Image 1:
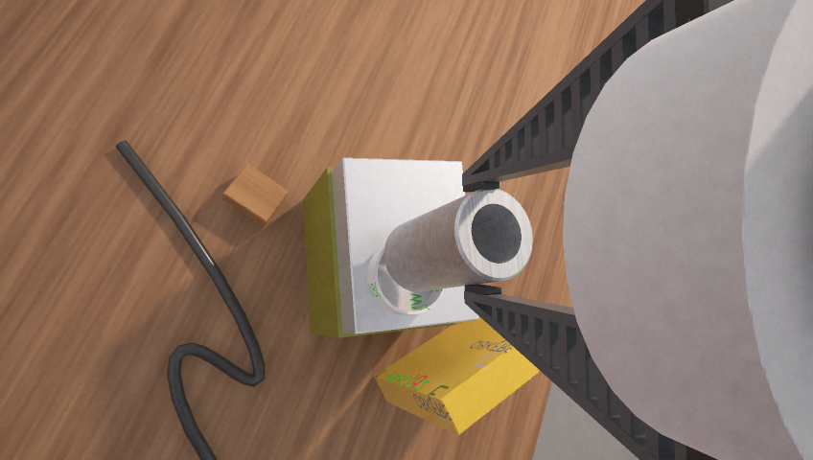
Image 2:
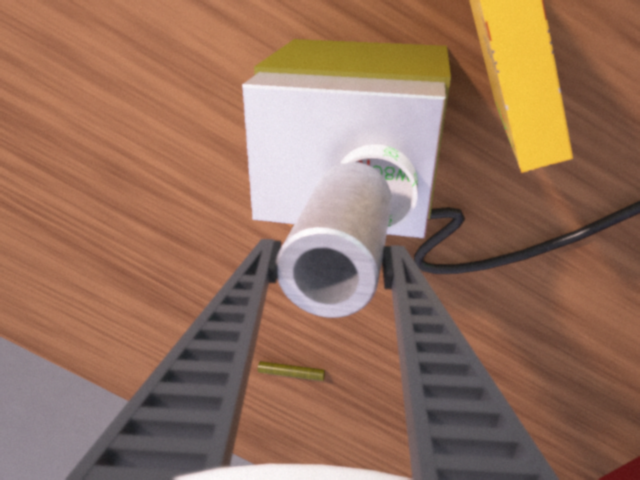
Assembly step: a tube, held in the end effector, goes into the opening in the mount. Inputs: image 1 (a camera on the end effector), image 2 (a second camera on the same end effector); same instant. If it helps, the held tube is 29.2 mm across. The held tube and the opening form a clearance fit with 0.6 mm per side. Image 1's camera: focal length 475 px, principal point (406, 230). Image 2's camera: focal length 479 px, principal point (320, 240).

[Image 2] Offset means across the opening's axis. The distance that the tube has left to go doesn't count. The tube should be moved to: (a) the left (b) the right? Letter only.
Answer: b

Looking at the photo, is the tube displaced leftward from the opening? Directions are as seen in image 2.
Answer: Yes

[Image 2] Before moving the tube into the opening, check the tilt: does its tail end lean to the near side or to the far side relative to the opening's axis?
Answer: near side

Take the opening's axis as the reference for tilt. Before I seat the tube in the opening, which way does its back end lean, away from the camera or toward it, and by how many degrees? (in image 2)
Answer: Toward the camera, by 4 degrees.
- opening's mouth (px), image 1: (412, 274)
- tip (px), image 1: (416, 256)
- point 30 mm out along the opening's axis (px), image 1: (443, 267)
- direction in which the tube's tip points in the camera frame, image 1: [-0.43, 0.17, 0.89]
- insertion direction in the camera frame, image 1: [-0.37, 0.17, 0.91]
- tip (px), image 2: (353, 199)
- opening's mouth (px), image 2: (373, 194)
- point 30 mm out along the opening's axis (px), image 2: (363, 234)
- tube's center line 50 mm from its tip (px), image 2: (328, 267)
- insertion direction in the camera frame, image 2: [0.20, -0.52, 0.83]
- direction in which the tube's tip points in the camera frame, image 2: [0.20, -0.46, 0.86]
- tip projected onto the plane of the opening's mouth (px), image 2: (355, 192)
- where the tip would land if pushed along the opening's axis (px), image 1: (411, 257)

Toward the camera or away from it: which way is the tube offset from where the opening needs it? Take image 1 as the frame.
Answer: Away

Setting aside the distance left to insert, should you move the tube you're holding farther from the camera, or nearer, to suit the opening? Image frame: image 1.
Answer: Nearer
